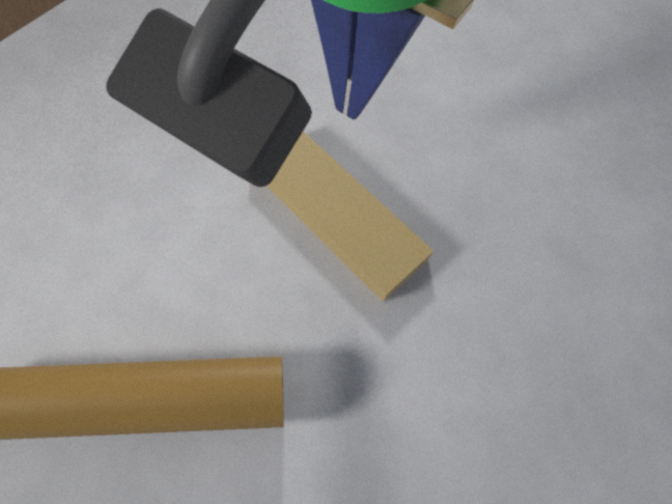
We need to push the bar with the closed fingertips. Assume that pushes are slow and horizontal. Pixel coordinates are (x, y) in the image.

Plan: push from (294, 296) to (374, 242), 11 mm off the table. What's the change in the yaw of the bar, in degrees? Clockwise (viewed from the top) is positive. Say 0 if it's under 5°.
-18
